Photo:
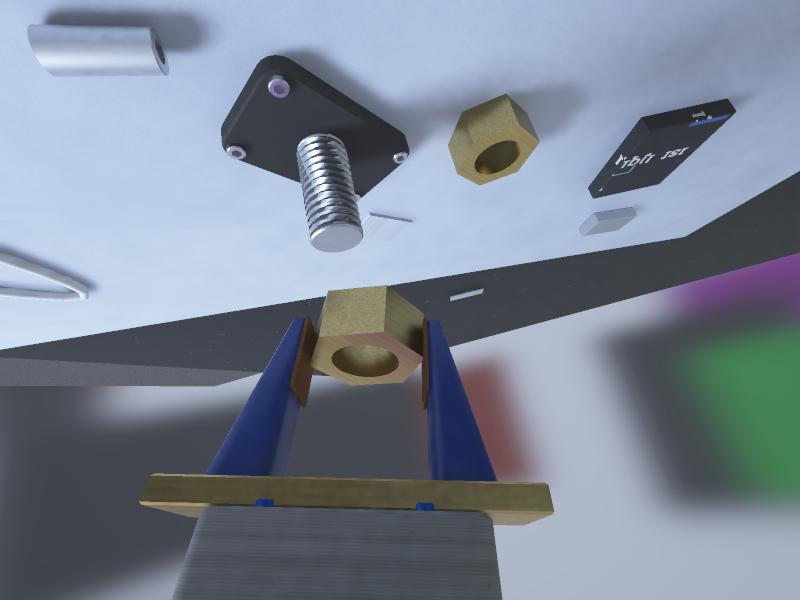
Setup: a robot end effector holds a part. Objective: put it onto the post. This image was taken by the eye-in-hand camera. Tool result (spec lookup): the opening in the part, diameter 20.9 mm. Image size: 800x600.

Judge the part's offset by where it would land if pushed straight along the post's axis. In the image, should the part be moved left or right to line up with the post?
Left
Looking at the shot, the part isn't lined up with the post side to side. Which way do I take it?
Left
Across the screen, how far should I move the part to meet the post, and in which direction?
6 mm to the left
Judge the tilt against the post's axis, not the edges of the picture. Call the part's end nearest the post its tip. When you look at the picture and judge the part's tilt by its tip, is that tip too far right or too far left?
The tip is too far right.
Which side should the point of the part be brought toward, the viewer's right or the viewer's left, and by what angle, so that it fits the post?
The viewer's left, 14°
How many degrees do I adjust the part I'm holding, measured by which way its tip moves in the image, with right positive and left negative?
-14°
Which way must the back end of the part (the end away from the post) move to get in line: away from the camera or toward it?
Away from the camera
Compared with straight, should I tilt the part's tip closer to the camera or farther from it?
Closer to the camera.
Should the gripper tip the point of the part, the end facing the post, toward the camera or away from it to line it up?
Toward the camera
